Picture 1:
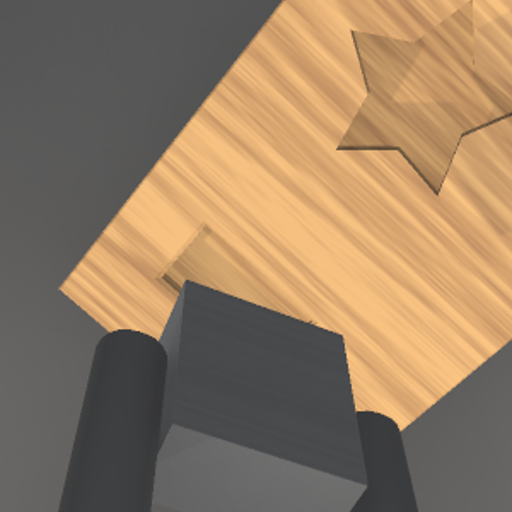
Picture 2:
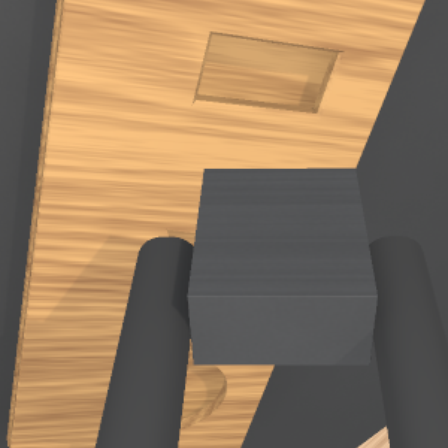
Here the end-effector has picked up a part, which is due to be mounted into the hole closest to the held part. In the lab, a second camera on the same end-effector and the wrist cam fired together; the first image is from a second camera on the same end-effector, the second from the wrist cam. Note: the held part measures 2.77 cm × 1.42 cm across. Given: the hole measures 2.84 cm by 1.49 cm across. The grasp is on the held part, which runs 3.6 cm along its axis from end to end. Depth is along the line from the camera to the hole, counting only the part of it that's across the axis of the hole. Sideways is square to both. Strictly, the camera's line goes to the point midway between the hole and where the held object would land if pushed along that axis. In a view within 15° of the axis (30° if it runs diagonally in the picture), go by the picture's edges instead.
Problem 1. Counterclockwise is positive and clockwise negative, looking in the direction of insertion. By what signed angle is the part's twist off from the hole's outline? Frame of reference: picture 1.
+16°

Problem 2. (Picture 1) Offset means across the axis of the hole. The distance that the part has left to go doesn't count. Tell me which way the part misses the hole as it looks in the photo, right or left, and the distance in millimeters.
Right, 5.9 millimeters

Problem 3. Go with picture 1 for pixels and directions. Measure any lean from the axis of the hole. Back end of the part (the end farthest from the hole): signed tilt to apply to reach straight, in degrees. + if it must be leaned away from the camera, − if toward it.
-3°

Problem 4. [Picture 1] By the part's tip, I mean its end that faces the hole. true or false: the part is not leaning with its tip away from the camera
true

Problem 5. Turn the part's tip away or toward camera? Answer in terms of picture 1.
away

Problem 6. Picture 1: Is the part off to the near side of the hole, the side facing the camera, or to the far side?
near

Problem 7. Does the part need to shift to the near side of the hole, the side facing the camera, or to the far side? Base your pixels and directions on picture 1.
far

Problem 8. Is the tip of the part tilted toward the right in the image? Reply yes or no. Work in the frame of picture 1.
no

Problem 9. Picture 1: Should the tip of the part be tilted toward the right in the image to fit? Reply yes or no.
yes

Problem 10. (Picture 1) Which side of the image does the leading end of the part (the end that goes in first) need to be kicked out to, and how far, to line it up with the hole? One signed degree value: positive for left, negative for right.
-16°
